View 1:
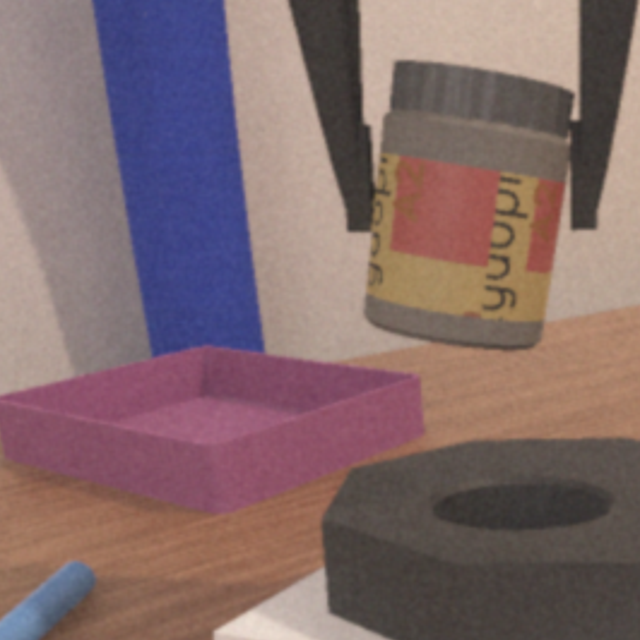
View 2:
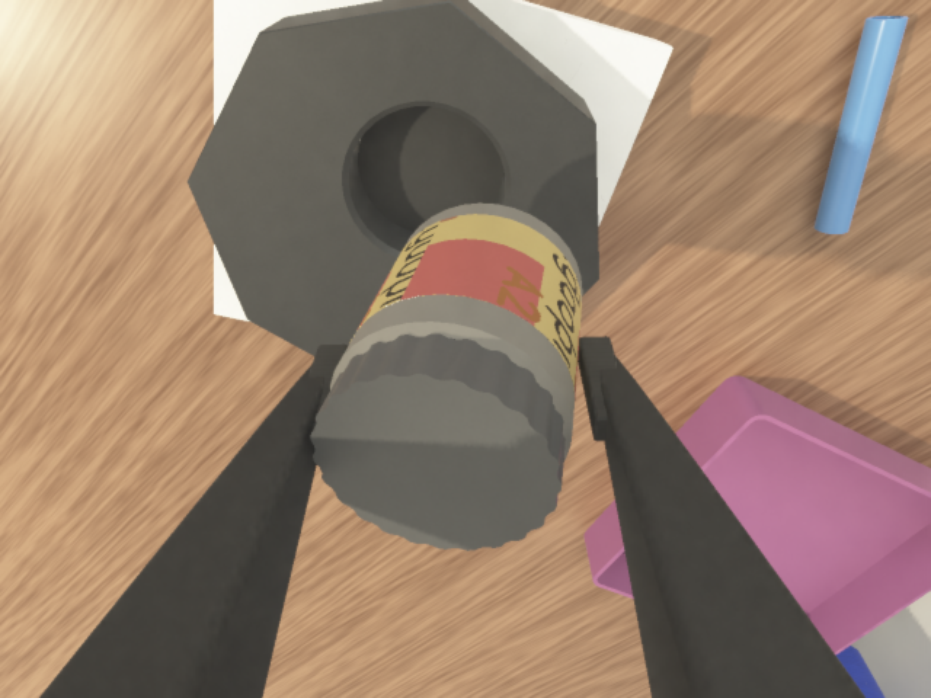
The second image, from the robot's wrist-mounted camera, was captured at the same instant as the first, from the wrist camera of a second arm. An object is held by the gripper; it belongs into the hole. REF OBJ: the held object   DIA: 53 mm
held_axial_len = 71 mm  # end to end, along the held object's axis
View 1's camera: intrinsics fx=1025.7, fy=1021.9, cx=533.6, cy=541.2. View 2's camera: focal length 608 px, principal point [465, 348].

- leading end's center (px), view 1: [452, 333]
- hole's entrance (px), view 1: [521, 500]
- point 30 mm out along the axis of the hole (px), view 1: [519, 402]
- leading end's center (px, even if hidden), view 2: [488, 287]
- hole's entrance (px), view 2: [426, 189]
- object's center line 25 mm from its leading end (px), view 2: [473, 337]
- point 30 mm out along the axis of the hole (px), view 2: [419, 227]
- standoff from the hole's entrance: 49.0 mm
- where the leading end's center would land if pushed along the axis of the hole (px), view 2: [487, 215]
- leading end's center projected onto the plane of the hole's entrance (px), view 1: [458, 491]

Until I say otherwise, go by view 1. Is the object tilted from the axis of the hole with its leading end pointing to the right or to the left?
left

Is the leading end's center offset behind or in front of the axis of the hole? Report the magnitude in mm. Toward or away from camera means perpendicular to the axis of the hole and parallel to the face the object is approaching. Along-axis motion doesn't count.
behind, 12.8 mm

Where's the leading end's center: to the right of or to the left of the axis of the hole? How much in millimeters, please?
left, 19.3 mm

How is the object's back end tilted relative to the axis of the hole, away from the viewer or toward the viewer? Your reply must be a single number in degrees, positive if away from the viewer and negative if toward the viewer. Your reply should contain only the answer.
-1
